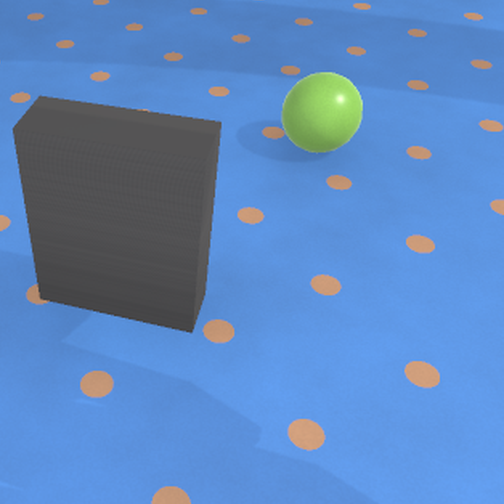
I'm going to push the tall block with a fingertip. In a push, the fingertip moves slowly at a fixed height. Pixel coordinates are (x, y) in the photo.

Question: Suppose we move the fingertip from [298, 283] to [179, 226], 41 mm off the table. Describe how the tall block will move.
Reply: It slides along with almost no turn.
